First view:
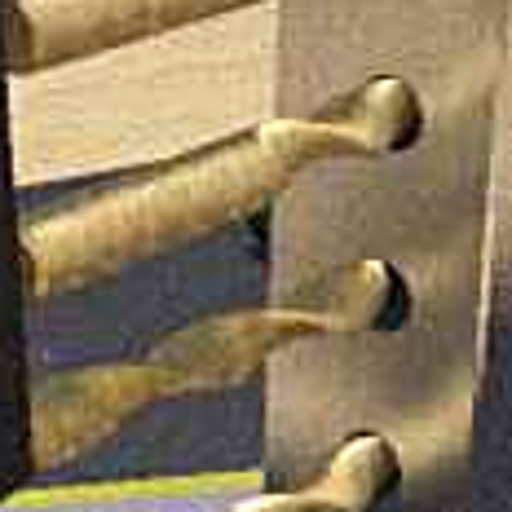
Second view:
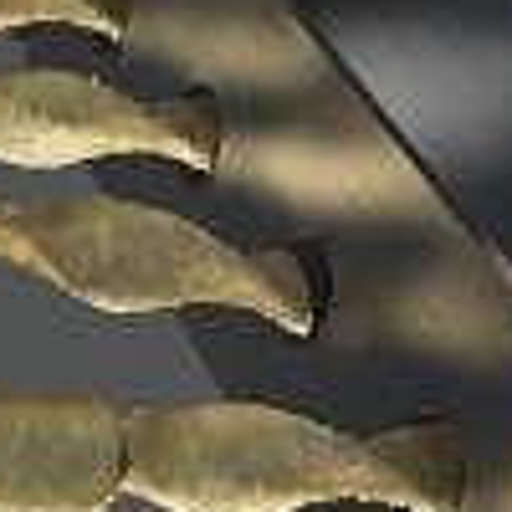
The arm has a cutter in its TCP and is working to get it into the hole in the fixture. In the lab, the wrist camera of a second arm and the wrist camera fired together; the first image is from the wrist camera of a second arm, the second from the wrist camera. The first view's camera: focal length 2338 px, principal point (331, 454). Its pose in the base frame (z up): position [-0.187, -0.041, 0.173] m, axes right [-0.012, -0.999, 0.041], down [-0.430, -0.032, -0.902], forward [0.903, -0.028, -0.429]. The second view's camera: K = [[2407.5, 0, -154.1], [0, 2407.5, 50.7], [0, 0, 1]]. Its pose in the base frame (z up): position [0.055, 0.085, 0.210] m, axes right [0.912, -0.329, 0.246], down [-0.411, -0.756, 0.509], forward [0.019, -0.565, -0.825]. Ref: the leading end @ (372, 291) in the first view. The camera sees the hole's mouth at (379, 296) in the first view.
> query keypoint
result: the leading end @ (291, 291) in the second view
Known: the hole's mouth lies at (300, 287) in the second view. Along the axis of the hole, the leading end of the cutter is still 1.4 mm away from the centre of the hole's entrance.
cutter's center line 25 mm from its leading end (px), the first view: (233, 348)
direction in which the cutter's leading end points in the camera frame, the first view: [0.66, -0.31, 0.68]
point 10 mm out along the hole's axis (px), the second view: (193, 278)
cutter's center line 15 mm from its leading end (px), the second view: (135, 259)
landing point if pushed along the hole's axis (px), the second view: (306, 292)
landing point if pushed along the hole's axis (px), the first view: (378, 288)

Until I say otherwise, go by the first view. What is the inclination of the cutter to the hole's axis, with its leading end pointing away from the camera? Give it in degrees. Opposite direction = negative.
-5.9

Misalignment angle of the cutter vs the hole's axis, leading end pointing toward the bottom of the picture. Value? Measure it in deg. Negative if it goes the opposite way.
3.0
